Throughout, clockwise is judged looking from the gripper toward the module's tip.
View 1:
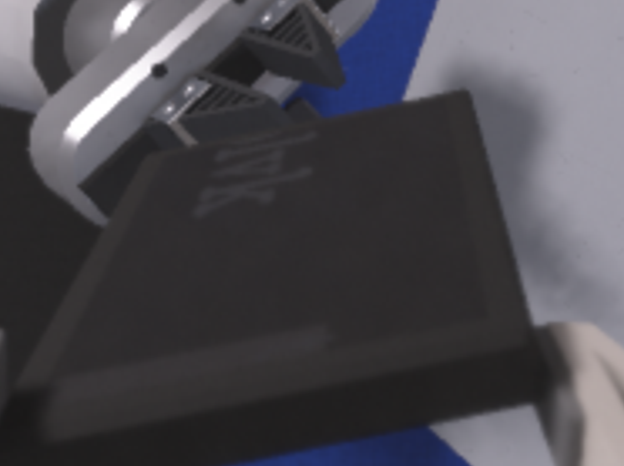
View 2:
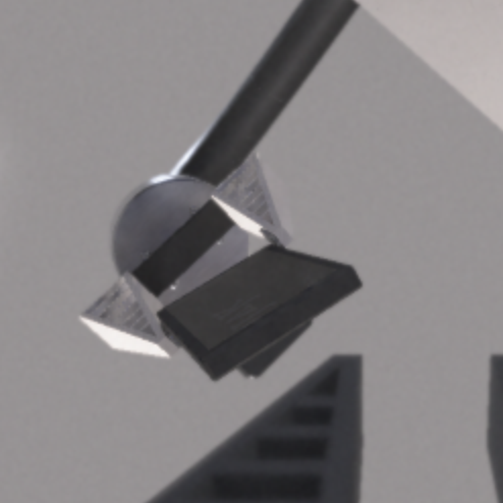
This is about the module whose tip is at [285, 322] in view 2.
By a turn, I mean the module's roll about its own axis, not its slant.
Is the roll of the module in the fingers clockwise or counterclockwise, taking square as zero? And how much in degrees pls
13° counterclockwise

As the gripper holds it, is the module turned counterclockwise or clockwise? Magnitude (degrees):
13° counterclockwise

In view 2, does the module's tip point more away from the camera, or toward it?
toward
